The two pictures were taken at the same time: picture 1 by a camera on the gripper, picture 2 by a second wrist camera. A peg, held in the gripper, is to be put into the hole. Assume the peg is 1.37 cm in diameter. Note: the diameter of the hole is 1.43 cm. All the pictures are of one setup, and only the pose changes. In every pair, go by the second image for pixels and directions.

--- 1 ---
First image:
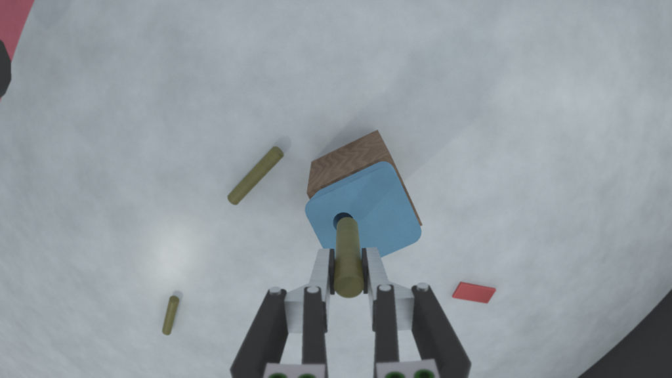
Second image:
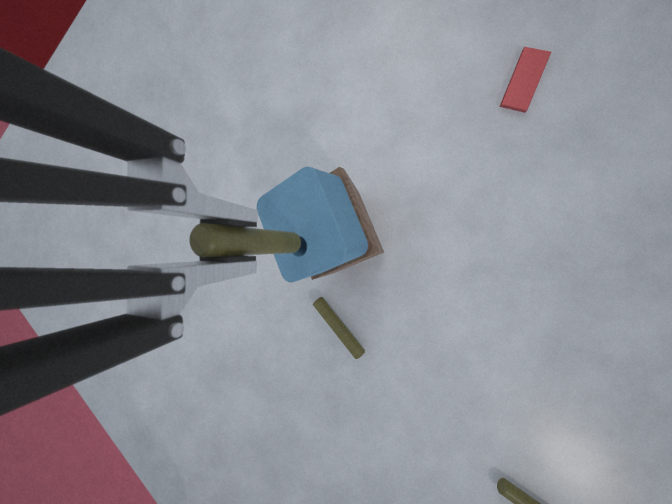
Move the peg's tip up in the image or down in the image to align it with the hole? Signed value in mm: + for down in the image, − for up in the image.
2.9
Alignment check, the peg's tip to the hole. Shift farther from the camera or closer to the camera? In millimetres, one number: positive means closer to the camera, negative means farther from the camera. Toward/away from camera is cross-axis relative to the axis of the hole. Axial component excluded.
-0.9
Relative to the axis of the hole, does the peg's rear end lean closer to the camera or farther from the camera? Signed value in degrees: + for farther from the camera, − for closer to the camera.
-7.2
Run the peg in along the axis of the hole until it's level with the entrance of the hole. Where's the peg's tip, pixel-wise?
[298, 241]

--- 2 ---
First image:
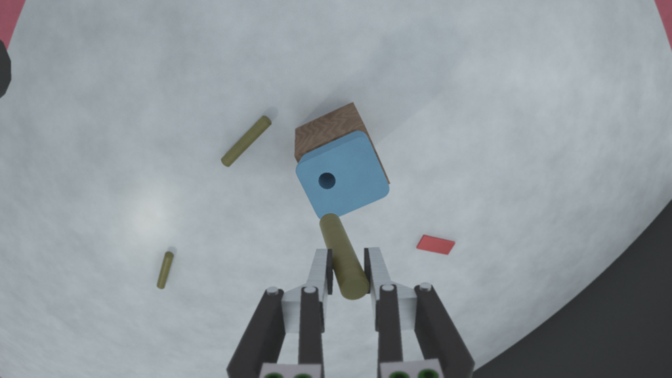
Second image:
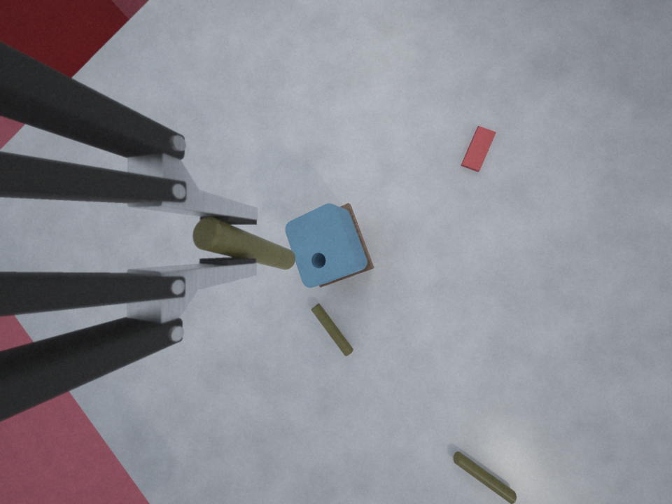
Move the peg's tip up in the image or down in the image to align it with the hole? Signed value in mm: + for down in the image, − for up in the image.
3.2
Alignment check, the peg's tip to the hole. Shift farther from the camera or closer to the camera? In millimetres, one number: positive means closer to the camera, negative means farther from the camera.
-9.5
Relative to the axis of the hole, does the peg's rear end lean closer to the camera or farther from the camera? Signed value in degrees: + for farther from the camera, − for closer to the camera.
-5.7
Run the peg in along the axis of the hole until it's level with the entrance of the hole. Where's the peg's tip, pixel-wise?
[327, 256]
